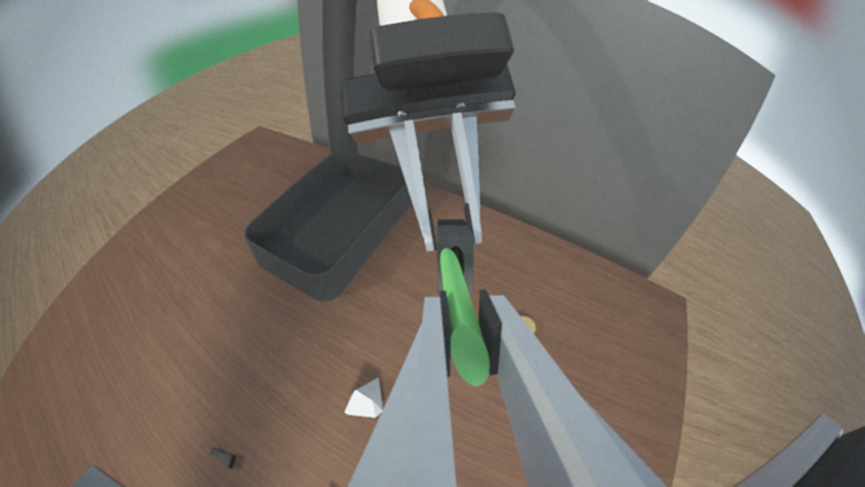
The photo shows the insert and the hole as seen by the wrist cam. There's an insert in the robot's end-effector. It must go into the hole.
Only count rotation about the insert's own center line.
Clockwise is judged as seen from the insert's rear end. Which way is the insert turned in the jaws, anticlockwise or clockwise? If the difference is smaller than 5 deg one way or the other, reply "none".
anticlockwise
